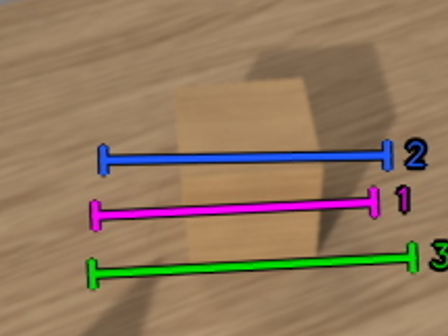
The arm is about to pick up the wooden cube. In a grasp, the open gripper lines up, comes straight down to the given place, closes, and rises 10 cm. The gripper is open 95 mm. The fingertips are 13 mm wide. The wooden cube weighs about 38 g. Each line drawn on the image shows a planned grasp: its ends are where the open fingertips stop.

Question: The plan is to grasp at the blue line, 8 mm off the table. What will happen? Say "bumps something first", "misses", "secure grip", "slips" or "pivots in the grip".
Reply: secure grip
